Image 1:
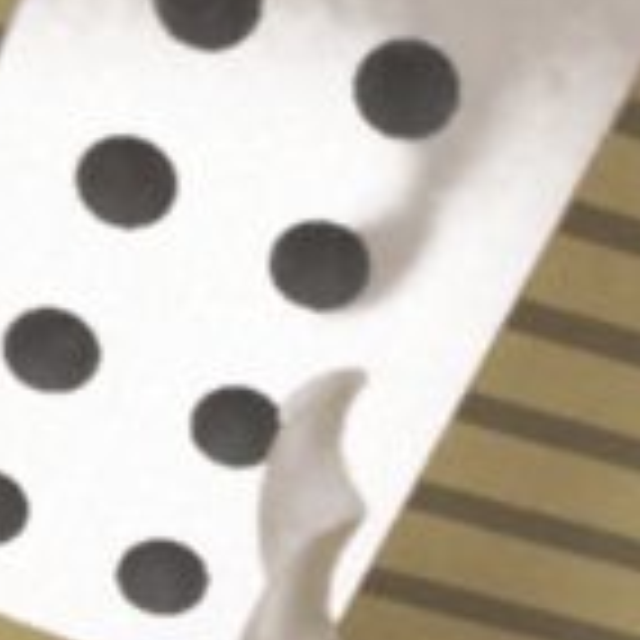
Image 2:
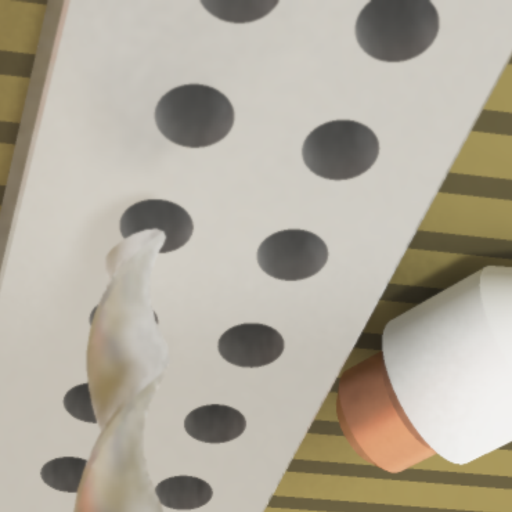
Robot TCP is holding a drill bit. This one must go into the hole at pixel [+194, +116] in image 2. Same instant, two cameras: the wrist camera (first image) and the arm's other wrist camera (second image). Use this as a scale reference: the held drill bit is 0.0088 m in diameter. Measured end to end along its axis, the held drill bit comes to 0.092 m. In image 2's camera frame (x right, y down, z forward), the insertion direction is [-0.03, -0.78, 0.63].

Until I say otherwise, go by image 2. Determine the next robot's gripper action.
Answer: Swing the drill bit's rear end 2° further from the camera, pivoting on its leading end. Move the drill bit 6 mm to the right and 11 mm nearer to the camera. Then push it straight in.
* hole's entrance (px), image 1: (237, 427)
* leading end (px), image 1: (325, 393)
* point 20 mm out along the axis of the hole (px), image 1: (216, 543)
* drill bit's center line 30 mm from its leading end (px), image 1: (303, 602)
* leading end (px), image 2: (134, 250)
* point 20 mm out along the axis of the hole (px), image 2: (194, 239)
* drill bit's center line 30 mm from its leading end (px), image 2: (123, 453)
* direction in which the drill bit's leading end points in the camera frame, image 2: [-0.03, -0.75, 0.66]
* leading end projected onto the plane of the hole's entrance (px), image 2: (137, 186)
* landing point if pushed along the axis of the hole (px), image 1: (331, 336)
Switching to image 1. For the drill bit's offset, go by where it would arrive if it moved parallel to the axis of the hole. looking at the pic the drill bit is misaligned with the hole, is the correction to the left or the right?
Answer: to the left
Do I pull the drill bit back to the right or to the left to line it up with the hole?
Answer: left
